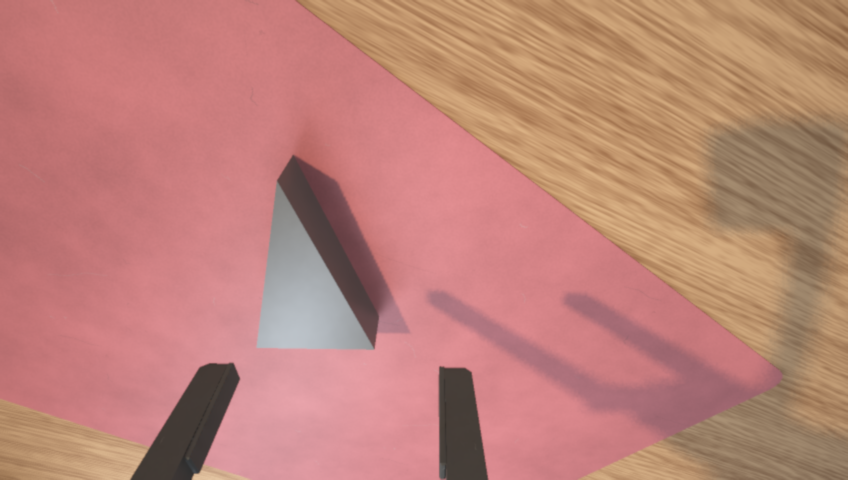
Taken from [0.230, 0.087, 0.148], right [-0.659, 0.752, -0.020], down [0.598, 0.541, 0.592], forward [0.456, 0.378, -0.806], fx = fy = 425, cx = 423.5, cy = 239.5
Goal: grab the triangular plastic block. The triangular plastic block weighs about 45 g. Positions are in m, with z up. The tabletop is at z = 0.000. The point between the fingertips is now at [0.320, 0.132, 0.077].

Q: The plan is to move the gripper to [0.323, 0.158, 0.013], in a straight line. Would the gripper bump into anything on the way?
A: Yes

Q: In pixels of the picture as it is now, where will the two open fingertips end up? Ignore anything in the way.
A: [347, 272] and [477, 274]
